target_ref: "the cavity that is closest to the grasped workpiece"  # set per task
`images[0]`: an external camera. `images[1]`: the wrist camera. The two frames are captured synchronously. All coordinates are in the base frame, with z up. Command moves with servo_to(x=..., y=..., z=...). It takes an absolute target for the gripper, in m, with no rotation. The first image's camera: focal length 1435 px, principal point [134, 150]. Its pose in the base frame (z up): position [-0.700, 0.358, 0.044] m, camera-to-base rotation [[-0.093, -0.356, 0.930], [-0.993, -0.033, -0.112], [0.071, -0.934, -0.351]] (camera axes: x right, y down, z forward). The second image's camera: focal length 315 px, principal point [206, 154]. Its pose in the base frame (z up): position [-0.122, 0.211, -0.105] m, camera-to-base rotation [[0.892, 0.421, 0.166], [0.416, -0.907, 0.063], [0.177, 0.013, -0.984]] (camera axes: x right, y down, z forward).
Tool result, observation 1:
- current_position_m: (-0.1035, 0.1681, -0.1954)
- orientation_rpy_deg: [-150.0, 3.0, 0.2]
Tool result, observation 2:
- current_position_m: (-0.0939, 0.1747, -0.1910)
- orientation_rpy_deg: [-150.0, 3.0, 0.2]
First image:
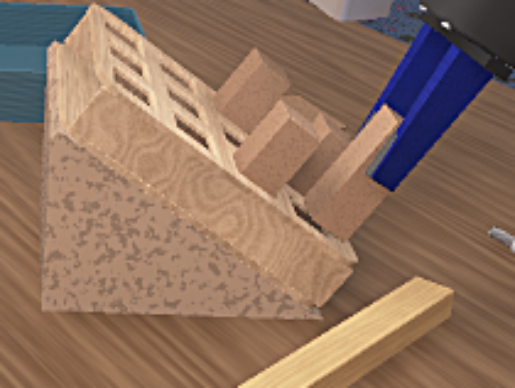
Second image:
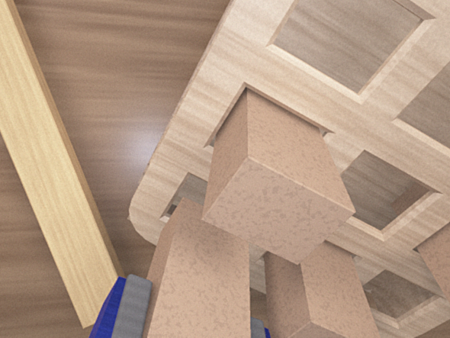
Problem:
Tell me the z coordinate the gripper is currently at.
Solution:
-0.1910
